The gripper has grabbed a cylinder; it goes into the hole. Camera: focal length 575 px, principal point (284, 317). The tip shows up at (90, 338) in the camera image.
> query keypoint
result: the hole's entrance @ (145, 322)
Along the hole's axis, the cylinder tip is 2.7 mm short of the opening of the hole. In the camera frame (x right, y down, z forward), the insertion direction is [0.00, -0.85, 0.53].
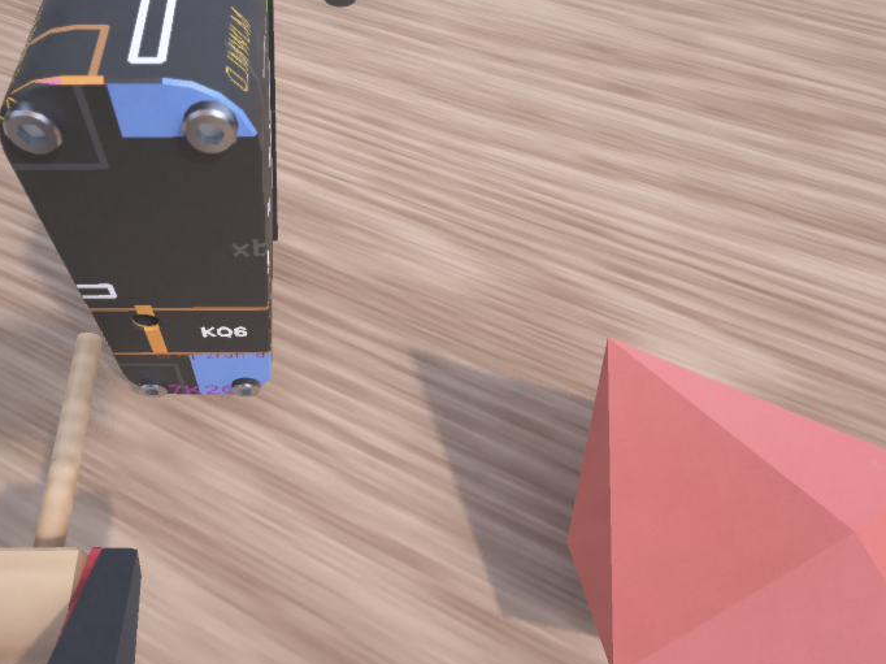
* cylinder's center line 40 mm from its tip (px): (39, 592)
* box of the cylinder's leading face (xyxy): [77, 332, 102, 344]
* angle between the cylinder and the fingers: 31.5°
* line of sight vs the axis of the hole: 59.6°
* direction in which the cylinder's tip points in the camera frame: [-0.01, -0.84, 0.54]
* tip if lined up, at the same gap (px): (143, 336)
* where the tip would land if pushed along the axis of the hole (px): (92, 325)
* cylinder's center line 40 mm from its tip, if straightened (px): (39, 593)
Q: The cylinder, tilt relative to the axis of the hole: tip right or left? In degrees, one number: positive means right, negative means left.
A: -0.1
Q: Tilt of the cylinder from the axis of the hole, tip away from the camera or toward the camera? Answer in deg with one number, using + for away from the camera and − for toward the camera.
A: 0.7
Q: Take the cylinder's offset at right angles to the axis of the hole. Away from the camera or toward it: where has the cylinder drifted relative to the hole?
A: Away from it
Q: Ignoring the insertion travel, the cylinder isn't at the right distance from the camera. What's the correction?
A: Bring it closer to the camera.
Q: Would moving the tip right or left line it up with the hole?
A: right
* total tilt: 0.7°
